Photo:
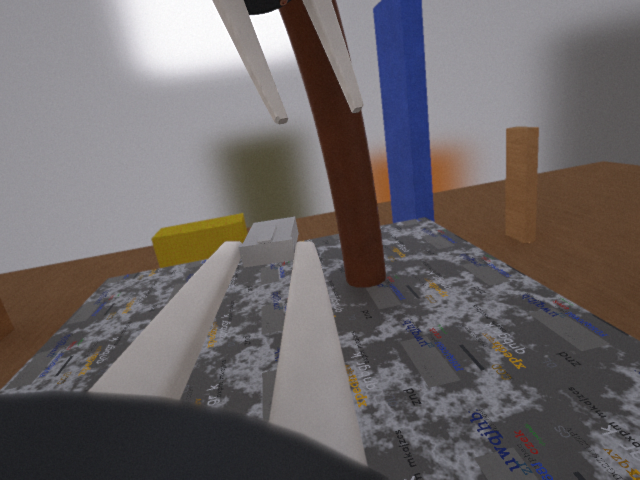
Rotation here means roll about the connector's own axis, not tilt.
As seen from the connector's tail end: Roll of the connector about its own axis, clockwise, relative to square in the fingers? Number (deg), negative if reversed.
-10

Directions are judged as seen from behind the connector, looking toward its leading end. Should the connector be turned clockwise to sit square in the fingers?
yes

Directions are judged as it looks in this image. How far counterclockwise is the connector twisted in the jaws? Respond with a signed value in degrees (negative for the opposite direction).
+10

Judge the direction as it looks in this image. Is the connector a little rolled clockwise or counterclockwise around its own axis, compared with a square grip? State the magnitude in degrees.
counterclockwise, 10°

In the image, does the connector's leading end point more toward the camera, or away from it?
away
